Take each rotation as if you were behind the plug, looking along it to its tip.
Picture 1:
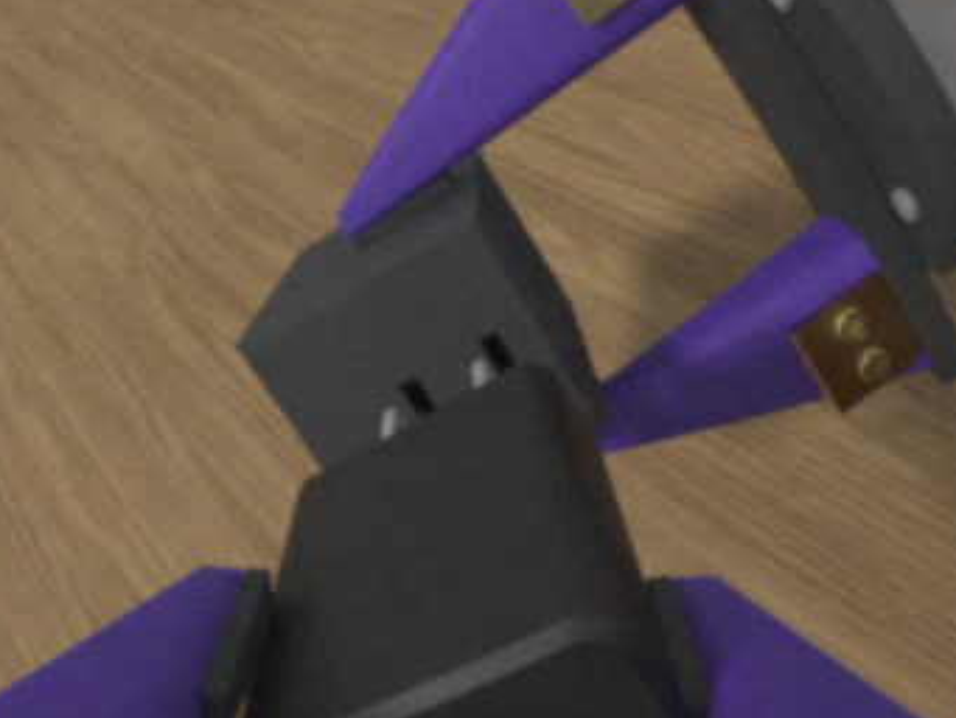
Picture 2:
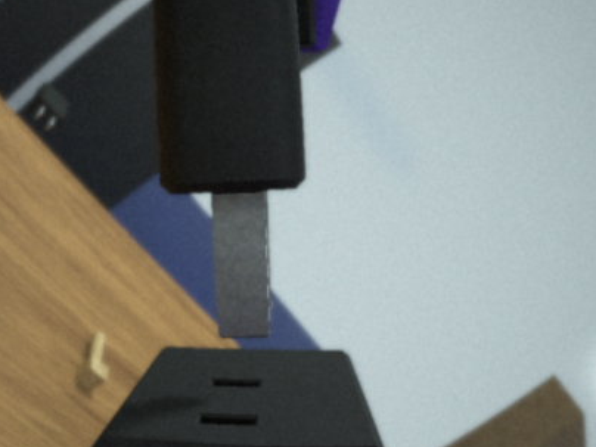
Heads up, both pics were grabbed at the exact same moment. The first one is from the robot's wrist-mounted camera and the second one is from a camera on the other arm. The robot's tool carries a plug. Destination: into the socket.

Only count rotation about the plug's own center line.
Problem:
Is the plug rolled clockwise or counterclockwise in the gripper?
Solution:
Counterclockwise
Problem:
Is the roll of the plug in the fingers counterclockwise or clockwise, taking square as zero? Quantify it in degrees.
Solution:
Counterclockwise, 32.0°
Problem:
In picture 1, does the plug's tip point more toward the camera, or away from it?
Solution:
Away
